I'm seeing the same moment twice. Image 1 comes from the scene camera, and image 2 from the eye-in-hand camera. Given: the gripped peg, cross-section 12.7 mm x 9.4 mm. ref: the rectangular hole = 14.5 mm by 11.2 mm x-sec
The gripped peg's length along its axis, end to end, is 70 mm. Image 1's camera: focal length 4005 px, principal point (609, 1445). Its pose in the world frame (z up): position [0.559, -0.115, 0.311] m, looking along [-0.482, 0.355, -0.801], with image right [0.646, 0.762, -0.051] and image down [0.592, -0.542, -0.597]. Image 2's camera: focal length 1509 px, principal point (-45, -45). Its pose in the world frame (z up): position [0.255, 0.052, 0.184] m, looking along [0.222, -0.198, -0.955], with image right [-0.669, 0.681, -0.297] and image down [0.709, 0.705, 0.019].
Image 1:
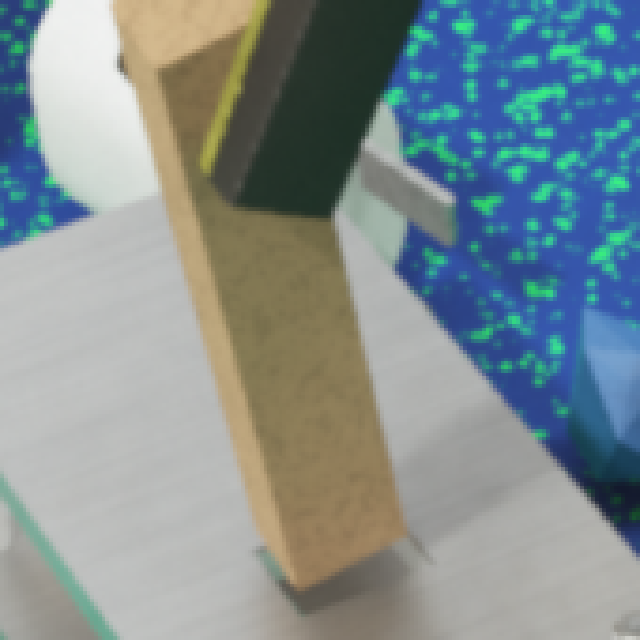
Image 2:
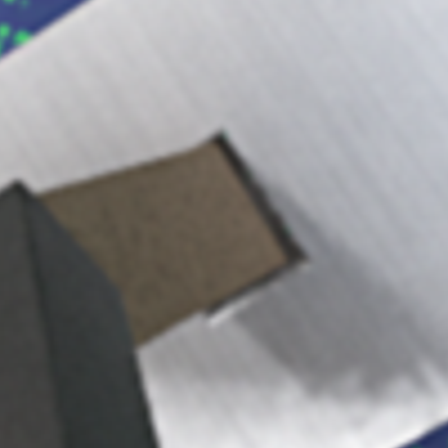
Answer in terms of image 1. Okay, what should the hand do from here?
Tilt the gripped peg's tail end 4 degrees right and 10 degrees away from the camera, pivoting on its tip. Shift the gripped peg 0.8 mm right. Then slide it straight in.
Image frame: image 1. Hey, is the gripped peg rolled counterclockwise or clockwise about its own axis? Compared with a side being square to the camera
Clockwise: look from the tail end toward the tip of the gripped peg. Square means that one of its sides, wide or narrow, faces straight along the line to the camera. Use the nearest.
Counterclockwise
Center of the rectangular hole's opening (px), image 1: (343, 557)
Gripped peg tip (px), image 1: (331, 533)
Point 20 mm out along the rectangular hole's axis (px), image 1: (321, 399)
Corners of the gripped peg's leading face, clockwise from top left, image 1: (256, 530), (365, 475), (407, 535), (298, 591)
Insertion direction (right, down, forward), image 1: [0.05, 0.60, 0.80]
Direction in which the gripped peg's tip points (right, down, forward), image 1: [0.10, 0.44, 0.89]
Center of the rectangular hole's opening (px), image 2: (215, 227)
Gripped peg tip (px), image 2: (209, 225)
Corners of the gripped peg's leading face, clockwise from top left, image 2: (135, 190), (214, 141), (287, 261), (205, 308)
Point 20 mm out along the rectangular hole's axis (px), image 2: (183, 272)
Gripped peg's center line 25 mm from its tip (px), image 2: (111, 268)
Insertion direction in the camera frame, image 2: [0.30, -0.02, 0.95]
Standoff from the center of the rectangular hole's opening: 3.2 mm
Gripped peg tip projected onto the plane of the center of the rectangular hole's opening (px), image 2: (214, 218)
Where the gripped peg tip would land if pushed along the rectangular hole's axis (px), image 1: (335, 557)
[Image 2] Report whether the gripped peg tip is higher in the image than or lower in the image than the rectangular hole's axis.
Higher
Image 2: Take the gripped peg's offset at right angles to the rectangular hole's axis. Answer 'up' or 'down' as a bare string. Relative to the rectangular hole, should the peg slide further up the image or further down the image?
down
